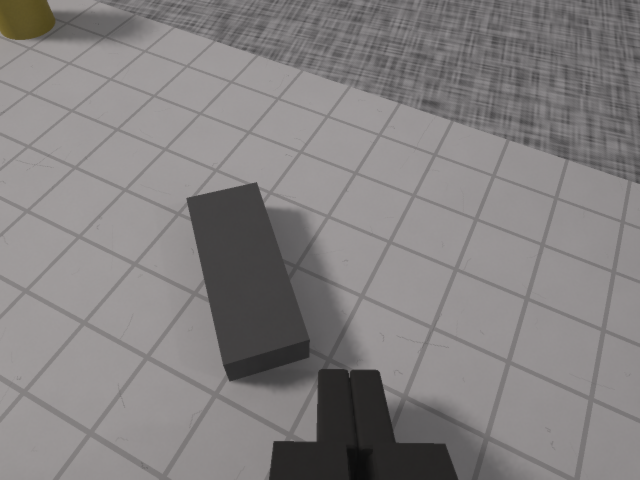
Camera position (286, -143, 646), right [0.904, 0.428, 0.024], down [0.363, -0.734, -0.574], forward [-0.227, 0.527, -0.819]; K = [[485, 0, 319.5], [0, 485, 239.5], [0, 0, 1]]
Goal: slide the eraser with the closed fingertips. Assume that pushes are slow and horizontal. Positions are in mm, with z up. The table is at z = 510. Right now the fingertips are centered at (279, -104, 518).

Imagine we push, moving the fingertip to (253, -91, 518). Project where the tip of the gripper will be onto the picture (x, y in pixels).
(282, 320)

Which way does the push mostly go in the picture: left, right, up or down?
up

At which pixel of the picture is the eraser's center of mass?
(244, 273)

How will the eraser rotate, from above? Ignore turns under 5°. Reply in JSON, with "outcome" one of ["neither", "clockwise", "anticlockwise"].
{"outcome": "neither"}
